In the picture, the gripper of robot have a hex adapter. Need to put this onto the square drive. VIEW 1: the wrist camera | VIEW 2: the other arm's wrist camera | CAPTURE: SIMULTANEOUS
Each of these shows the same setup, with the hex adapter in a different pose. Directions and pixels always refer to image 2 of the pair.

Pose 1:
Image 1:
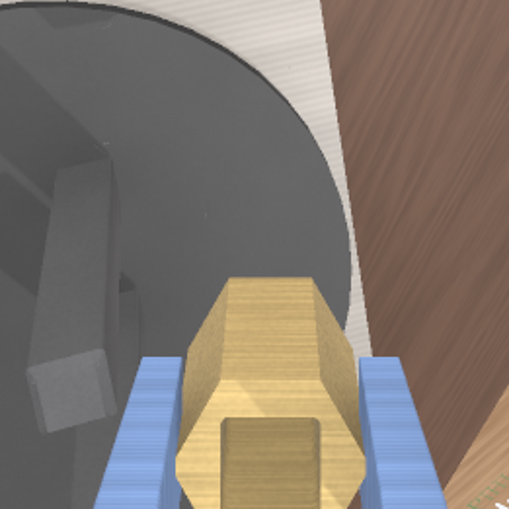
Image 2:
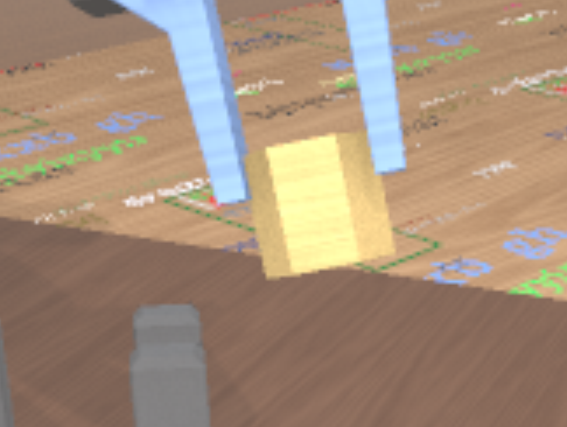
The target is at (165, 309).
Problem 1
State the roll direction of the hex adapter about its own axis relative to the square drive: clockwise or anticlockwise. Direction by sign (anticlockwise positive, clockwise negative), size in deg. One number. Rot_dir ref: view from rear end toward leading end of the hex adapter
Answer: -9

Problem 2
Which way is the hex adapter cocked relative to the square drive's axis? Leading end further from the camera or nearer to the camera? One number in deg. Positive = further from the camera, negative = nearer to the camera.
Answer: -9

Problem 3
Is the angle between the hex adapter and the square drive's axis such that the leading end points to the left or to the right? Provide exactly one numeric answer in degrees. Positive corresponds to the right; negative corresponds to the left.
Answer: 9

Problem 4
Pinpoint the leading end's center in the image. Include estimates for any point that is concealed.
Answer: (330, 266)

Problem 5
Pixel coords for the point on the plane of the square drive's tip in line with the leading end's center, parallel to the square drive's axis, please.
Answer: (332, 296)

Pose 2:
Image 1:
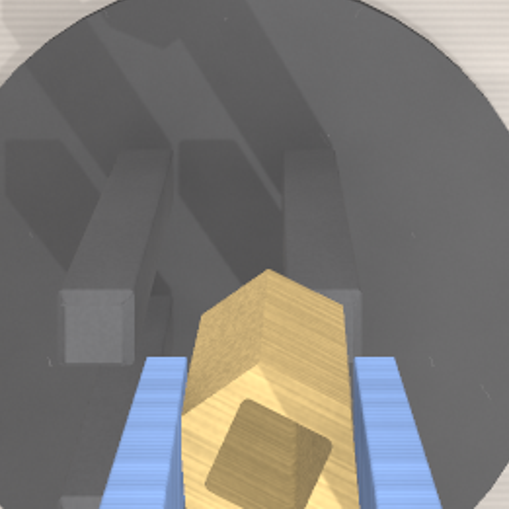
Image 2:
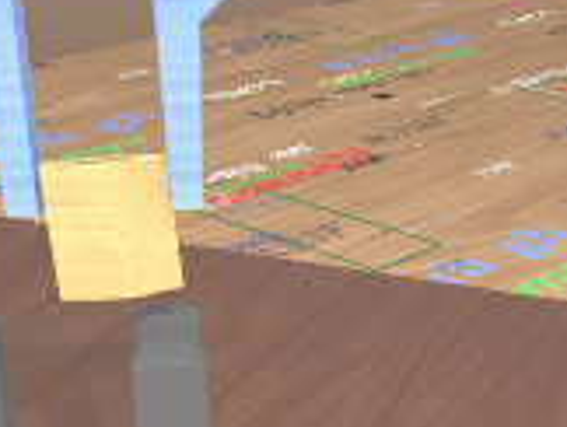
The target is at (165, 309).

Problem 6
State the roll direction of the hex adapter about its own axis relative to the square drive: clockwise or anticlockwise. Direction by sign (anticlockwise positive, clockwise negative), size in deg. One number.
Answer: -25

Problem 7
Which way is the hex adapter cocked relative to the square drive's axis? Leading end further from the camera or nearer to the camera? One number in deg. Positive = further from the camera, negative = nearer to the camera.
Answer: -2

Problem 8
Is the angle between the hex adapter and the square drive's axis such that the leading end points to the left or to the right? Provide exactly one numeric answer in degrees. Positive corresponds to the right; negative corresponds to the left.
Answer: 3

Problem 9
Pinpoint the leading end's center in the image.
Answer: (120, 289)

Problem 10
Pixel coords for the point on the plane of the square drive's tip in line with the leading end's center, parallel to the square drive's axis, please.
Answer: (123, 311)
